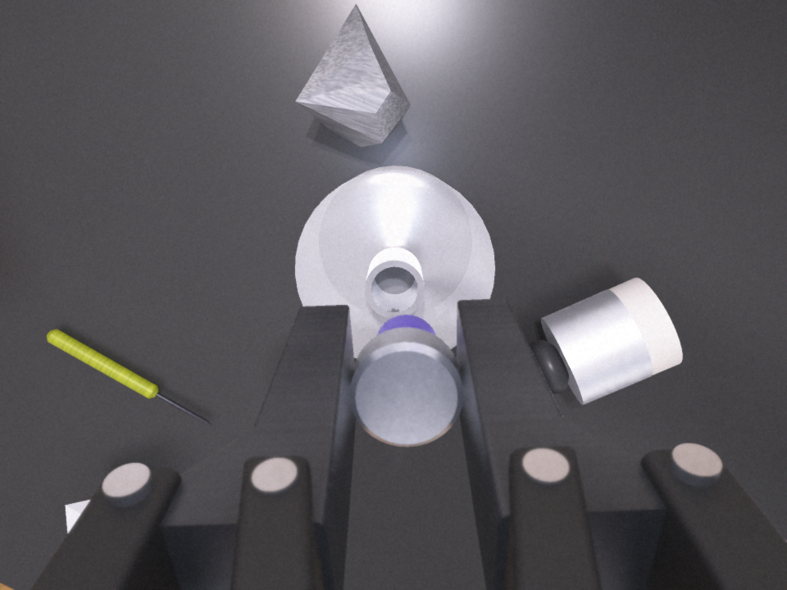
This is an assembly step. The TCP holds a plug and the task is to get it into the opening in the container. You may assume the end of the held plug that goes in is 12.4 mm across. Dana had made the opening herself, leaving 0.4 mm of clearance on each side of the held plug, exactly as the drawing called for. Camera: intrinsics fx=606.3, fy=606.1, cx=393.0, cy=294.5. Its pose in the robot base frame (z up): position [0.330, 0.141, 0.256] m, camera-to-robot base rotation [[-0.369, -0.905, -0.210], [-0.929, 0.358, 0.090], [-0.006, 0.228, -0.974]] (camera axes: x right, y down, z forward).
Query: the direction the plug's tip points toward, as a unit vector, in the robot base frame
[0.04, -0.03, -1.00]
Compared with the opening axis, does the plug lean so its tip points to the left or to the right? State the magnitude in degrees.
right, 1 deg
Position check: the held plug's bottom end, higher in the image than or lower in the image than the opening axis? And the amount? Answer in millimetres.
higher, 2.7 mm
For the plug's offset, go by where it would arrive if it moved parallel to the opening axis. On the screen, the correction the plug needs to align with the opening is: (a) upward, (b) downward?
(b) downward
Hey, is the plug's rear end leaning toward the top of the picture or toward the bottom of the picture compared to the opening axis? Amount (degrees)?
down, 3 deg
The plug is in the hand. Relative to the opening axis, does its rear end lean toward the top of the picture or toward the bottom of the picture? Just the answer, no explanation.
down
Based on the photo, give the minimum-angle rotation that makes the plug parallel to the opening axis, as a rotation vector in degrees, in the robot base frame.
[2, 2, 0]
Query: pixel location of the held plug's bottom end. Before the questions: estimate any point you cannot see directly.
(406, 344)
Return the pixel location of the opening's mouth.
(394, 289)
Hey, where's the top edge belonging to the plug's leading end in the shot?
(406, 314)
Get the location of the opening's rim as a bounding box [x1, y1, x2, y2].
[371, 266, 417, 312]
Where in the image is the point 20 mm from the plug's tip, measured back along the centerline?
(406, 389)
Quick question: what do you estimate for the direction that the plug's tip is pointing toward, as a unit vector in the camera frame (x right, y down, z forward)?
[0.02, -0.27, 0.96]
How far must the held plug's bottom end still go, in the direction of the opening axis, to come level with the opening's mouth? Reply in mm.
Can't tell exactly from nearly end-on: probably 47 to 65 mm. A side view would help.
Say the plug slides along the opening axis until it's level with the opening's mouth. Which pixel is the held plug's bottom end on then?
(403, 280)
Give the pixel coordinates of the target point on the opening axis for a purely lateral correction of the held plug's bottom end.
(393, 357)
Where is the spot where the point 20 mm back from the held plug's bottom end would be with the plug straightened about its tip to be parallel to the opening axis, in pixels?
(408, 383)
